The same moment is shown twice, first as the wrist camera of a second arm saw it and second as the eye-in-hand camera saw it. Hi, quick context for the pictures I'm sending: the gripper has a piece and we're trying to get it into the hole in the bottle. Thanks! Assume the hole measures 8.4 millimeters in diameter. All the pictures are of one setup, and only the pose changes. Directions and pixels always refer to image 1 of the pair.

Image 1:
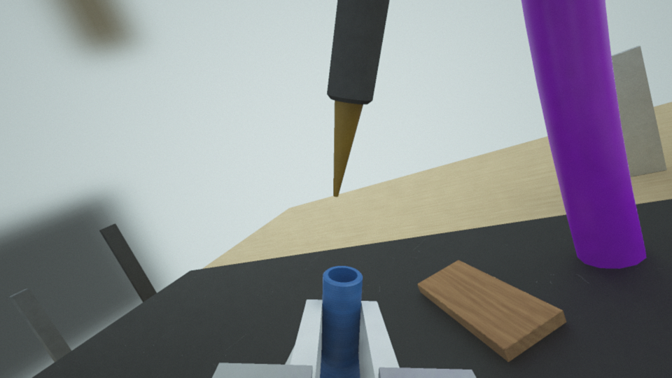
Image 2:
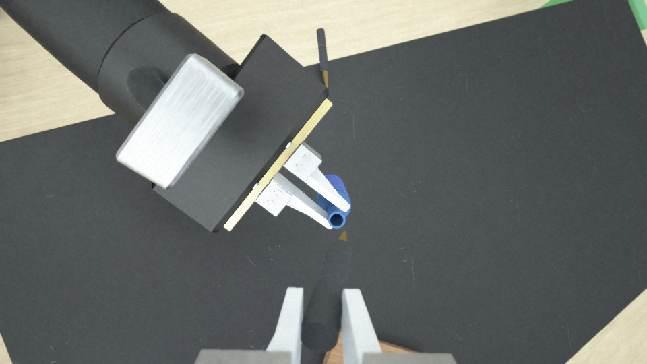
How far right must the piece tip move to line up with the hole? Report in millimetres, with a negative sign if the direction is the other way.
2.7

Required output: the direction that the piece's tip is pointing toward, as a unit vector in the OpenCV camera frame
[-0.13, 0.92, 0.36]

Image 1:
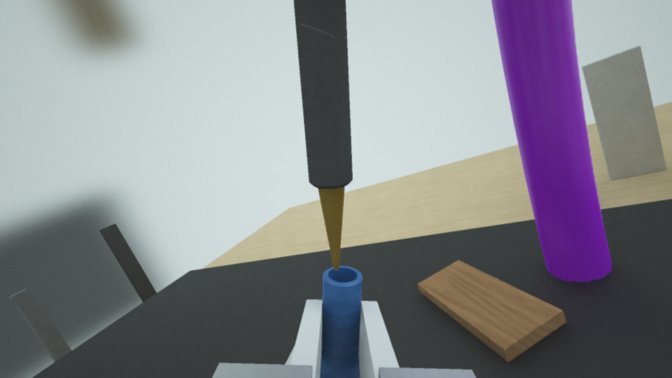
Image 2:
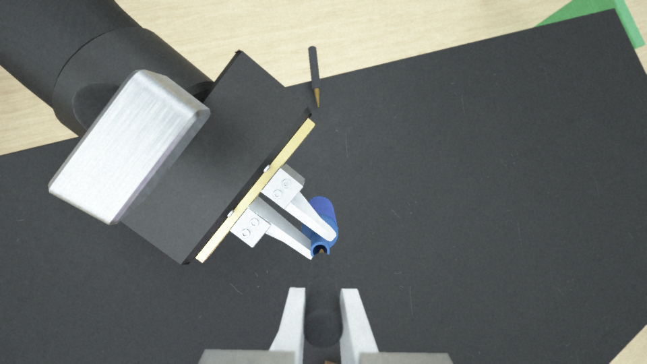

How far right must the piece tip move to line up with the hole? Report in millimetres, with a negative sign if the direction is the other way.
1.8

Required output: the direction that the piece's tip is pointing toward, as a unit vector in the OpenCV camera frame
[0.05, 0.95, 0.30]

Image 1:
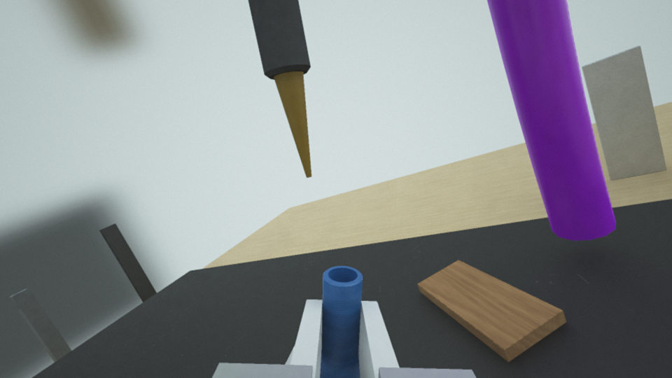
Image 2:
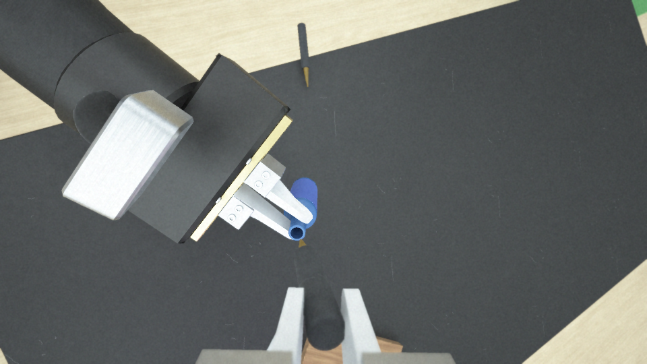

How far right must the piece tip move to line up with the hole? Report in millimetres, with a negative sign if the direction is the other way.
9.6

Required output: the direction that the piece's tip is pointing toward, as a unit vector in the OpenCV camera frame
[0.18, 0.96, 0.20]
